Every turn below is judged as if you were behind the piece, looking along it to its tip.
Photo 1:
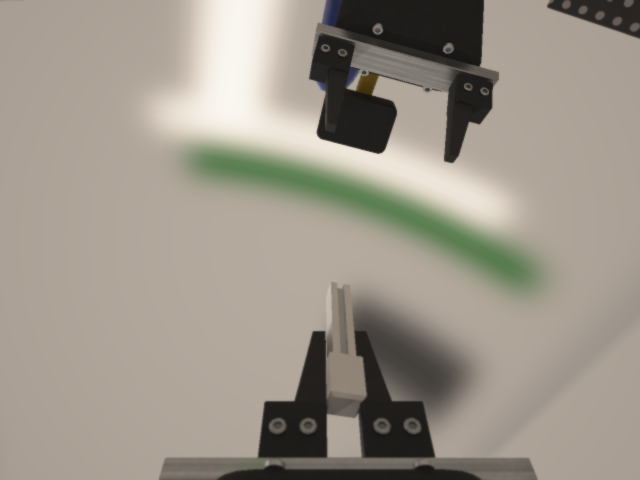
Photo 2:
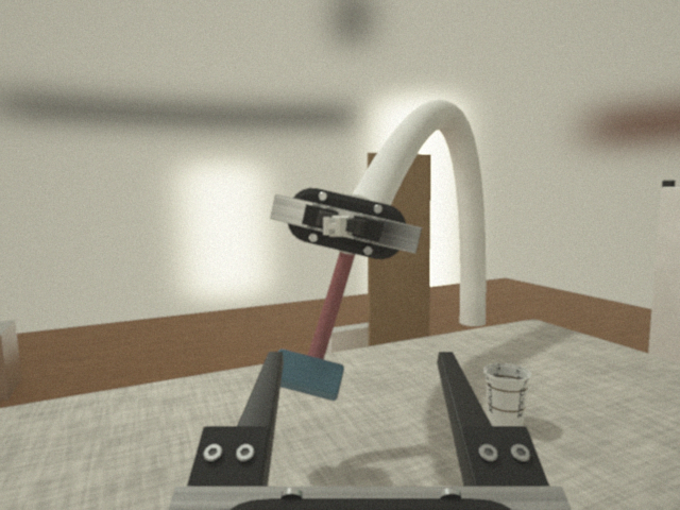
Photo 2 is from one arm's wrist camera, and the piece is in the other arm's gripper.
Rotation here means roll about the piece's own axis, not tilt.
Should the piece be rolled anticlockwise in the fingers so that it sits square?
Yes
